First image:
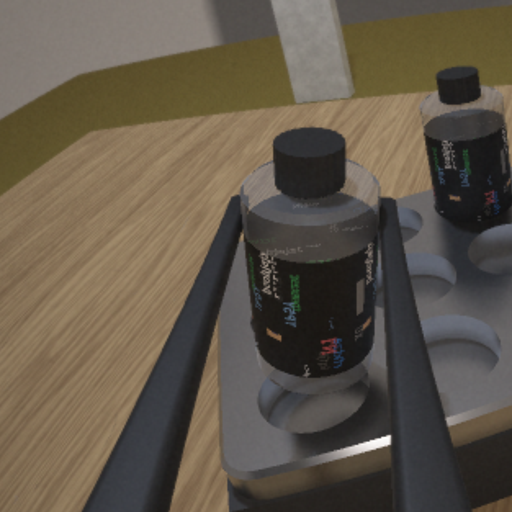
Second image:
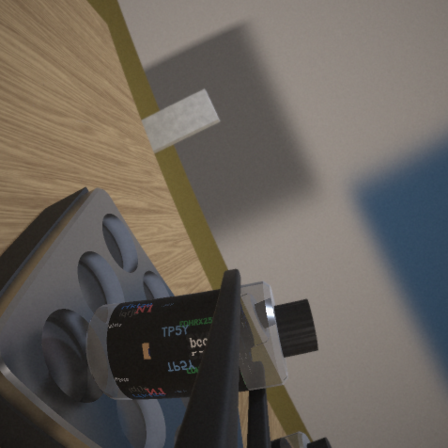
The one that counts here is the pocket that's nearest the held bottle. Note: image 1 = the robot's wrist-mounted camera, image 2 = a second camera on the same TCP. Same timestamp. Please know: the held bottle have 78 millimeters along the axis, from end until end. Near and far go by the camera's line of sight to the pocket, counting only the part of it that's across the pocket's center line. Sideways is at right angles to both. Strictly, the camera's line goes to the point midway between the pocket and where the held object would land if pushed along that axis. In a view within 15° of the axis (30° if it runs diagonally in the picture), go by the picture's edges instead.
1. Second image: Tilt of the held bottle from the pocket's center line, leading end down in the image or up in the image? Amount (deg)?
up, 12°
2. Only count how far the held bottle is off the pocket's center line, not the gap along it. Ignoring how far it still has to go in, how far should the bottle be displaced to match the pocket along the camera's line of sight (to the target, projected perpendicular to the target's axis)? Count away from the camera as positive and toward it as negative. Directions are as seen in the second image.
-4.1 mm
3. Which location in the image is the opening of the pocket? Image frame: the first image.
(312, 389)
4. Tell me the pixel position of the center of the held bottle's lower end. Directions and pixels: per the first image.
(315, 355)
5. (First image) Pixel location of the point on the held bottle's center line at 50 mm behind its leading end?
(311, 231)
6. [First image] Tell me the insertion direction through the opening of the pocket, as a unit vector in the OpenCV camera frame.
[0.20, 0.88, 0.44]
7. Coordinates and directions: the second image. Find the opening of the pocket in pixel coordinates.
(77, 355)
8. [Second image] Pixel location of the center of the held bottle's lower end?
(109, 352)
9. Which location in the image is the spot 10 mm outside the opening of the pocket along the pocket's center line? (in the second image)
(96, 349)
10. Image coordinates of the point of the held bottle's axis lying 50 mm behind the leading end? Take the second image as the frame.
(234, 339)
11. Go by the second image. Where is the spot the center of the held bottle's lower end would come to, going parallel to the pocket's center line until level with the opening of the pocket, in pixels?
(85, 358)
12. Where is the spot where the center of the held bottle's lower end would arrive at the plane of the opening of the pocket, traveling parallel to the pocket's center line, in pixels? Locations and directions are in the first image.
(324, 382)
